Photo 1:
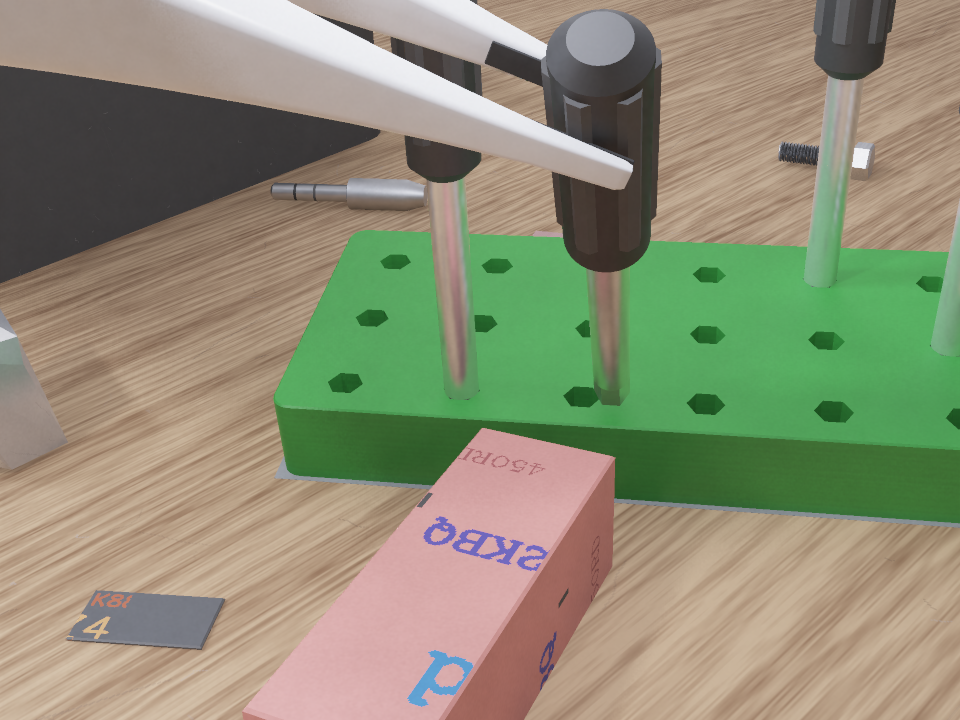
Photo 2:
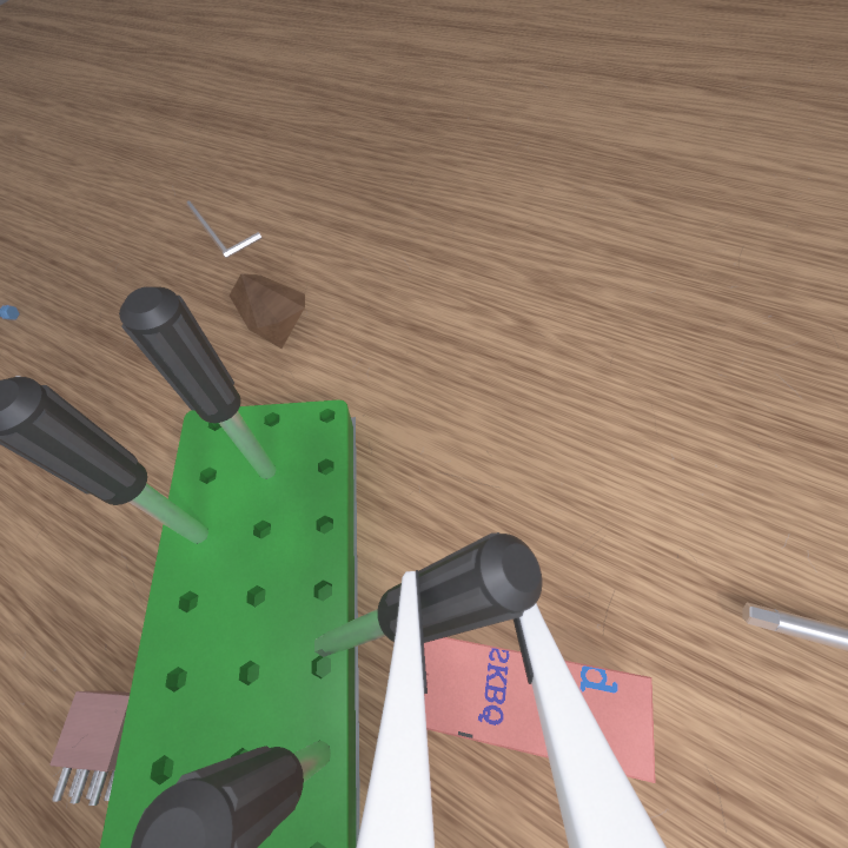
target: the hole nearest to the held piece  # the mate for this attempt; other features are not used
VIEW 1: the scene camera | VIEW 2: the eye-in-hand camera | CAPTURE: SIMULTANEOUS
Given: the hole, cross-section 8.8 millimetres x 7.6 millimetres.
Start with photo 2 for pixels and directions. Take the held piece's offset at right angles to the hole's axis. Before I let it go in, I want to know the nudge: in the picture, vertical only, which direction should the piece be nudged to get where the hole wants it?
Down

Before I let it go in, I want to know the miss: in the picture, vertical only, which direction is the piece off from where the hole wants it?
Up

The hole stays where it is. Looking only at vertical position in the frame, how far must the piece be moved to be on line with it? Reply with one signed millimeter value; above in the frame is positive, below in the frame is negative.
-7.1 mm

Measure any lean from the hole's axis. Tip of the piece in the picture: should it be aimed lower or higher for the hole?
higher

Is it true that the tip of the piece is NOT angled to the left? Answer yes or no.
no

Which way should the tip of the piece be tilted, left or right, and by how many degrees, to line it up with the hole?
Right, 29 degrees
